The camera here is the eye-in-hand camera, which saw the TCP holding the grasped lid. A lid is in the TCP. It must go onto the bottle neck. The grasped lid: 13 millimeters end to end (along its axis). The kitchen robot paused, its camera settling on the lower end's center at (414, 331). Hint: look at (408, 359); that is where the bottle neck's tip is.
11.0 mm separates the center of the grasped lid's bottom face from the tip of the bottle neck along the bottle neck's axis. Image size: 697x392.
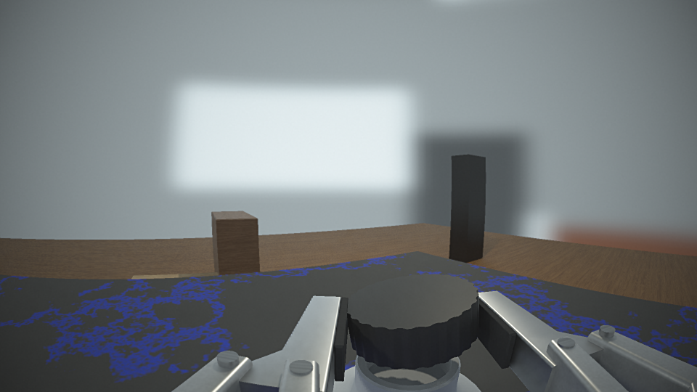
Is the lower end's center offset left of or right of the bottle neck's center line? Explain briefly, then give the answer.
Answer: Lower end at (414, 331), bottle neck at (408, 359)
Gap along the axis ≈ 11.0 mm
Pushed straight on, it lands at (411, 358)
Its miss has a component of 3.2 px right
Scale that way ≈ 2.89 px/mm
Offset = 3.2 / 2.89 = 1.1 mm
Final answer: right
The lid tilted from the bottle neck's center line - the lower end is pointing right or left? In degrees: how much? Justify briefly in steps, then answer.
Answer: Lower end at (414, 331)
10 mm back along its center line: (412, 305)
If it were straight, that would be at (416, 304)
The difference has a component of 4.4 px left
At about 3.1 px/mm, that's 4.4 / 3.1 = 1.4 mm
Its rear end leans asin(1.4 / 10) = 8° that way, so its lower end points right
Final answer: right, 8°
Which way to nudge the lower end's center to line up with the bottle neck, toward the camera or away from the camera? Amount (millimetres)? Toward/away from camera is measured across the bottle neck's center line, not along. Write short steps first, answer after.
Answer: Lower end at (414, 331), bottle neck at (408, 359)
Gap along the axis ≈ 11.0 mm
Pushed straight on, it lands at (411, 358)
Its miss has a component of 1.0 px away from the camera
Scale that way ≈ 1.54 px/mm
Offset = 1.0 / 1.54 = 0.6 mm
Final answer: toward, 0.6 mm
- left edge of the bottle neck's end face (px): (358, 354)
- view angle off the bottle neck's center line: 56°
